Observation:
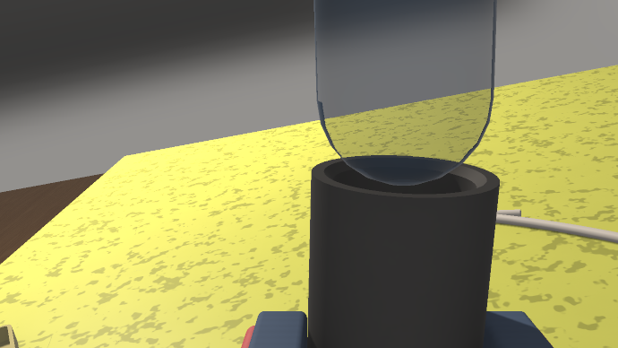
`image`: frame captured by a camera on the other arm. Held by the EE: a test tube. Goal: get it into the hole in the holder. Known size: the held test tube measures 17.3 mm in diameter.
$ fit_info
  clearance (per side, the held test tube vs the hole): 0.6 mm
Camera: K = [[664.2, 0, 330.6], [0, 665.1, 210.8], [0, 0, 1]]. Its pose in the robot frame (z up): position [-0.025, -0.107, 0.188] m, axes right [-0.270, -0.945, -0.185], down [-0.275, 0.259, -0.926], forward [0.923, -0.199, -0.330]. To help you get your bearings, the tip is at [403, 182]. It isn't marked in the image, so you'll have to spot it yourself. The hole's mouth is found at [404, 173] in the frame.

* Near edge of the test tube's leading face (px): [403, 185]
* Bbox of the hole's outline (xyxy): [332, 159, 477, 191]
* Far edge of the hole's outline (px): [405, 159]
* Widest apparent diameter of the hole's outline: 145 px
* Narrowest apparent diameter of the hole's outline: 32 px
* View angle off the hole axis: 77°
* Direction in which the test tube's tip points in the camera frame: [0.02, 0.97, 0.23]
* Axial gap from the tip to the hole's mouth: 0.0030 m
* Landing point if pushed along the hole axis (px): [402, 210]
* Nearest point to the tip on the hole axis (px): [405, 150]
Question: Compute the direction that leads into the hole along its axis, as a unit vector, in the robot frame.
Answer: [0.00, 0.22, -0.97]
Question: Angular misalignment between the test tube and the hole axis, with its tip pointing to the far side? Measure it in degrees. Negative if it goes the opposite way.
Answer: -2
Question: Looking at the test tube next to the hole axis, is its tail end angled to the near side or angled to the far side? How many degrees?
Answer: Far side, 2°
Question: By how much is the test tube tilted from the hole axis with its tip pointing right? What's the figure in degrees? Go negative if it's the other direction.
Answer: 3
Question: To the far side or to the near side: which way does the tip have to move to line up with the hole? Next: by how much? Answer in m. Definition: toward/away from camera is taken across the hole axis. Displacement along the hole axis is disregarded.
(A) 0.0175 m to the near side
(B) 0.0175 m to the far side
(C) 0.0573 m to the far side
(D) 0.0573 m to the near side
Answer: B
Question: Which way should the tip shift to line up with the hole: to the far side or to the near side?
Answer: Far side
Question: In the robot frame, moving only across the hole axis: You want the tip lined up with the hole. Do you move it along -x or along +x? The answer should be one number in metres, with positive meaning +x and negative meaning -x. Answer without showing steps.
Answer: 0.0162
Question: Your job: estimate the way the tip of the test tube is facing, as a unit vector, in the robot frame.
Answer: [-0.06, 0.18, -0.98]
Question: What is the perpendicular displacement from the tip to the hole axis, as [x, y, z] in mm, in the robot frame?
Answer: [16.2, -6.5, -1.5]
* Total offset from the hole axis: 0.0175 m
